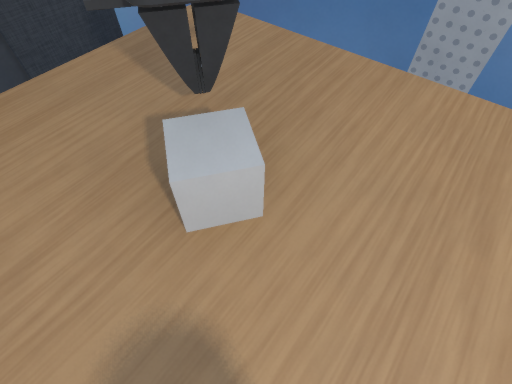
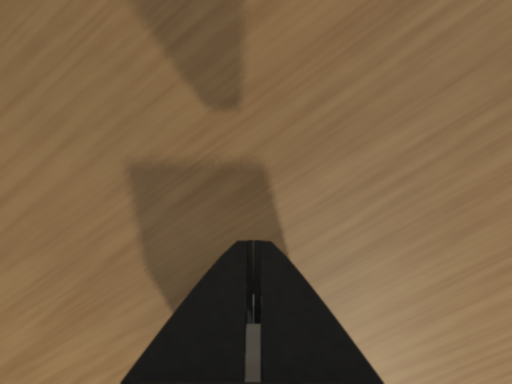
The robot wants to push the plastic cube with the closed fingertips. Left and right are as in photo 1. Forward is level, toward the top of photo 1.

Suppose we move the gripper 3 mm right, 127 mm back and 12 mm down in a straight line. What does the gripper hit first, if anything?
The plastic cube
